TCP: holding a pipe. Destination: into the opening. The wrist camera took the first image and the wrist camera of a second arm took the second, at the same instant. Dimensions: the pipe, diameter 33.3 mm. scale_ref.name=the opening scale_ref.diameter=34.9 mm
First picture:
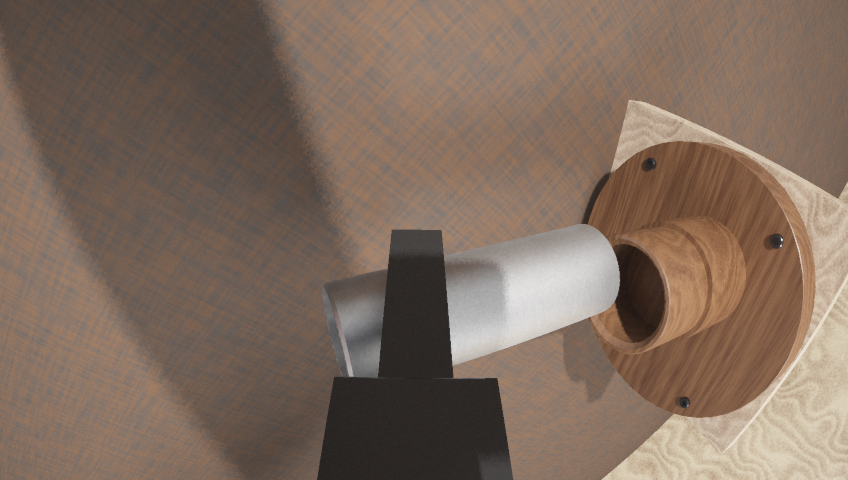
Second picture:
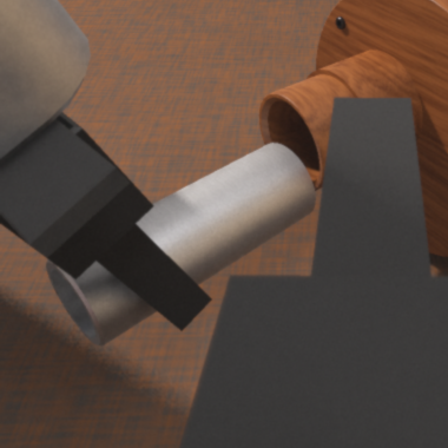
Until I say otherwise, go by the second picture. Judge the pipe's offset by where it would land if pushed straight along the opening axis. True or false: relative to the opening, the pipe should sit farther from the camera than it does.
False
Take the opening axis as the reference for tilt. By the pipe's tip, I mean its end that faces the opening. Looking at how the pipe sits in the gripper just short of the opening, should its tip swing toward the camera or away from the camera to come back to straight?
Its tip should swing 4.2° toward the camera.
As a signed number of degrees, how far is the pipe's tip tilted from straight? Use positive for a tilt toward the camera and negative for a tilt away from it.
-4.2°
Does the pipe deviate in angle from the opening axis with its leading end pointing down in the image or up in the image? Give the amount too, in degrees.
3.4° up
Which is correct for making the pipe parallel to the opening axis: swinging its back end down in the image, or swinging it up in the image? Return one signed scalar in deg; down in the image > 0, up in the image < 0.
-3.4
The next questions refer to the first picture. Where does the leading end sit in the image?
(587, 268)
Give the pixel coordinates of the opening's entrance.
(621, 295)
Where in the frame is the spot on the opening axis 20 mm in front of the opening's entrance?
(579, 307)
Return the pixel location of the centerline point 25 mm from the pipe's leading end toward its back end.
(532, 286)
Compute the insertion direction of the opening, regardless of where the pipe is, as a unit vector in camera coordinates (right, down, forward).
[0.92, -0.11, 0.37]
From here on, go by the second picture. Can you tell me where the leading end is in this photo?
(287, 180)
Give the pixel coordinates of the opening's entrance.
(289, 144)
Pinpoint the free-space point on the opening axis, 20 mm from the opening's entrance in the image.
(246, 163)
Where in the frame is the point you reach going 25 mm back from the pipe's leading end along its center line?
(238, 208)
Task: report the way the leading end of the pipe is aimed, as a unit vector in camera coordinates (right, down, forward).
[0.67, -0.43, 0.61]
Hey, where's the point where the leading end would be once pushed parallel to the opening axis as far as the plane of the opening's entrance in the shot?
(291, 178)
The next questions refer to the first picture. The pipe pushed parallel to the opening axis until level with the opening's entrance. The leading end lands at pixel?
(590, 268)
